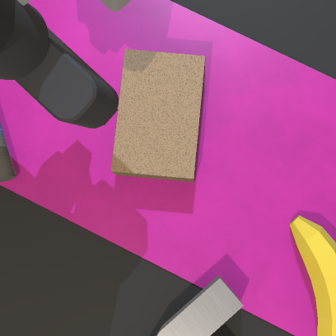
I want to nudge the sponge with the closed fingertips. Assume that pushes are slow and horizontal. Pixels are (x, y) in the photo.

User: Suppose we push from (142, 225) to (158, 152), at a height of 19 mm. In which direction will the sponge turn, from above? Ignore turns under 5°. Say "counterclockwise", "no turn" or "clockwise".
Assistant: no turn
